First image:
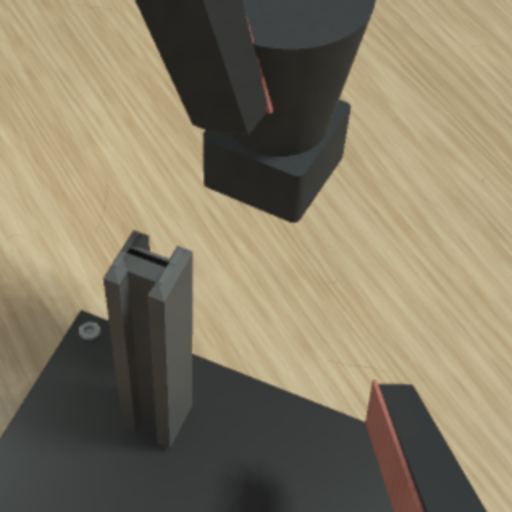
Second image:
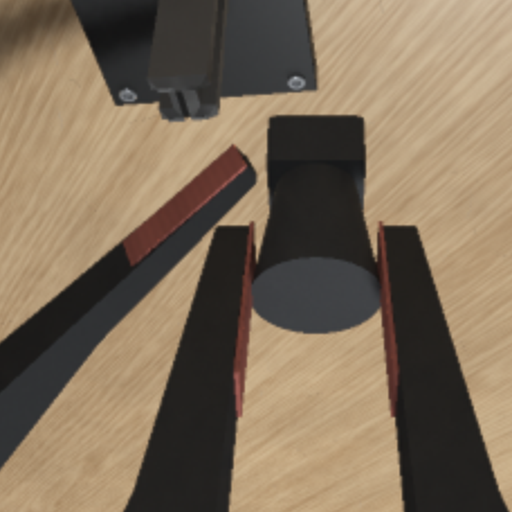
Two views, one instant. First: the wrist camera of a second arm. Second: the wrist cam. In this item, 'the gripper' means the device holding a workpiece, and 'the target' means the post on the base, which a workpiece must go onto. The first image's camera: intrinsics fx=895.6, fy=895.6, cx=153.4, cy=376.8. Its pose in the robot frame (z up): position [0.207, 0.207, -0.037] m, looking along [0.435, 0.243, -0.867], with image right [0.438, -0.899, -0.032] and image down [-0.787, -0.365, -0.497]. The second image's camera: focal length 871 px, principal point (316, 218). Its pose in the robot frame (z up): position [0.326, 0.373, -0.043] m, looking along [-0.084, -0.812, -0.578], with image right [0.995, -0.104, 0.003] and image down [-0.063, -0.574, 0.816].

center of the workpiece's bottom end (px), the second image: (316, 147)
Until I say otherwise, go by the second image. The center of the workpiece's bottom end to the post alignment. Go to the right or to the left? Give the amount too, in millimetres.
left, 26.4 mm
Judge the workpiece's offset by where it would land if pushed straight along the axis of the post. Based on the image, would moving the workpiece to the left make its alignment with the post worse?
No
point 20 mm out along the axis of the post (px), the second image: (173, 188)
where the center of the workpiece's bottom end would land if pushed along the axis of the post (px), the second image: (316, 138)
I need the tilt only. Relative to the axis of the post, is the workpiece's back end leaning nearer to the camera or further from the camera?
nearer
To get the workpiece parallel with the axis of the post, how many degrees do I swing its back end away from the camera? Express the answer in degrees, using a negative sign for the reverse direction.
+2
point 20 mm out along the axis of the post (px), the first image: (142, 174)
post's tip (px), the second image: (183, 104)
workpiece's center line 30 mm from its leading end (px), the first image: (284, 24)
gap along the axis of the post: 2.4 mm
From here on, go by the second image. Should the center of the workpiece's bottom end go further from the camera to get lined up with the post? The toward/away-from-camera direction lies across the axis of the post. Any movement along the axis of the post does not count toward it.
no
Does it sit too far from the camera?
Yes.
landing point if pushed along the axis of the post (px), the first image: (272, 179)
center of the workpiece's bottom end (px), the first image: (273, 170)
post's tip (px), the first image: (147, 257)
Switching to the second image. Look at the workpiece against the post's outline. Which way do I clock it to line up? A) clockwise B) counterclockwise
B
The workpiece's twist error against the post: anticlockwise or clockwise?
The twist error is clockwise.
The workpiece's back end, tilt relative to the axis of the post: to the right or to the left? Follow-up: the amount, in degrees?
0 deg
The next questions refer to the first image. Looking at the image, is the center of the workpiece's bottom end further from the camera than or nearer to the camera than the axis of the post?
further
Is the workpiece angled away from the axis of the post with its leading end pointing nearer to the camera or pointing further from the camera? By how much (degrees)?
nearer, 1 deg
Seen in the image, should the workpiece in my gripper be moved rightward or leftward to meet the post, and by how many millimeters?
Leftward, 20.8 mm
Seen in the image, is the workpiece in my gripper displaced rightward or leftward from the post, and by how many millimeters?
Rightward, 20.8 mm
